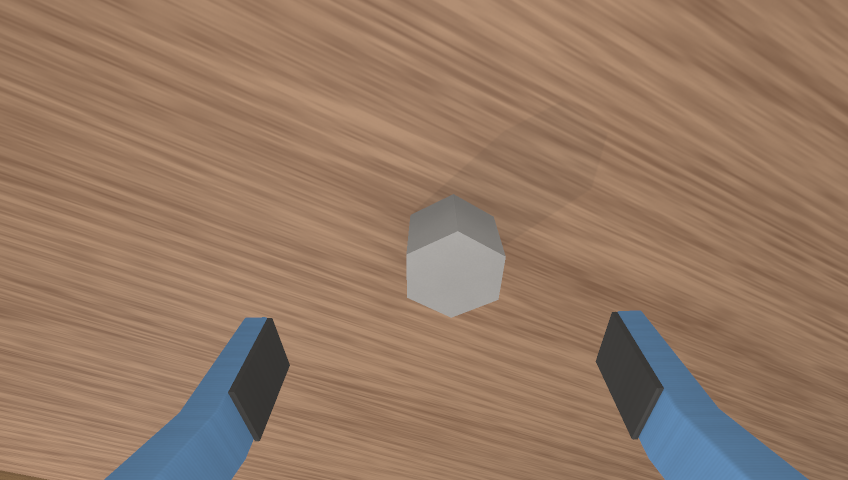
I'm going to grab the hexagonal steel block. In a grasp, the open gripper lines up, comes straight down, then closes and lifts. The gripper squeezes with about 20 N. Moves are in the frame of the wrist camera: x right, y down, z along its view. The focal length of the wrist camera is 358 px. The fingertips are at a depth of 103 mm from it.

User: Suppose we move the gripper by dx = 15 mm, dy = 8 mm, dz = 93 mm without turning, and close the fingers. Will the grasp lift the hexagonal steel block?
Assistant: No.
